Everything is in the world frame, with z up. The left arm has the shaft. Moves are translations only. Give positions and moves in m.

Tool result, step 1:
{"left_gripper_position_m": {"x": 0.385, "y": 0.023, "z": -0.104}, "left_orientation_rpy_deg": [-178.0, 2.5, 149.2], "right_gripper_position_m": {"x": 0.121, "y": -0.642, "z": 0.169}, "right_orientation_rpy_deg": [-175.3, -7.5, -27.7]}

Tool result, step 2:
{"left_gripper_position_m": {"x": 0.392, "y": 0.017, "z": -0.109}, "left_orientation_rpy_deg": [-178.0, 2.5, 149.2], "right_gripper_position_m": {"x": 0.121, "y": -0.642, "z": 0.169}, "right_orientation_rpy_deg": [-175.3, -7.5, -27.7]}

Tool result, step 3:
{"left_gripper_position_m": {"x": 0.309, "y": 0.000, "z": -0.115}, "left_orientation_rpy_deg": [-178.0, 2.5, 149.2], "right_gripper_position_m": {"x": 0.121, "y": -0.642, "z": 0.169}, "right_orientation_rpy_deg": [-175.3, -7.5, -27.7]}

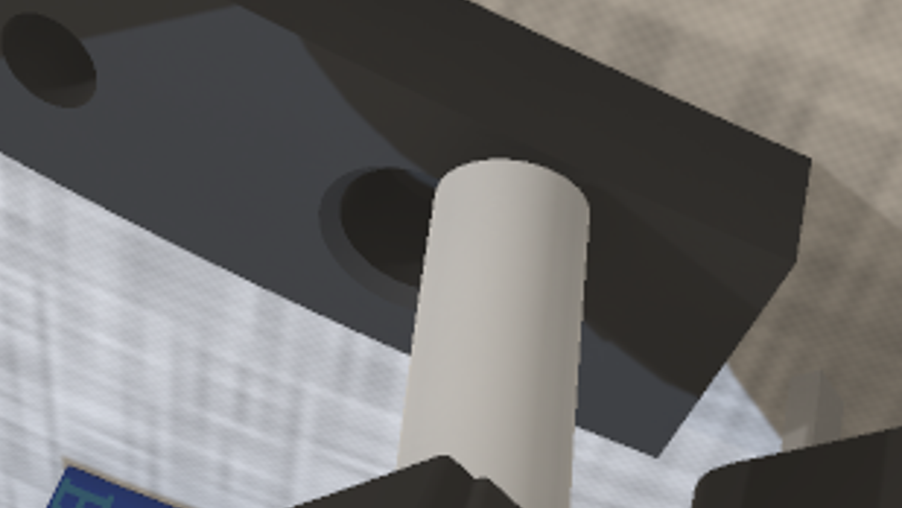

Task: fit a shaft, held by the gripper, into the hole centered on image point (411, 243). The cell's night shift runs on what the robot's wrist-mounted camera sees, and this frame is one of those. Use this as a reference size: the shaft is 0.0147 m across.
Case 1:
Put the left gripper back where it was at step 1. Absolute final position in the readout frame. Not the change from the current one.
{"x": 0.385, "y": 0.023, "z": -0.104}
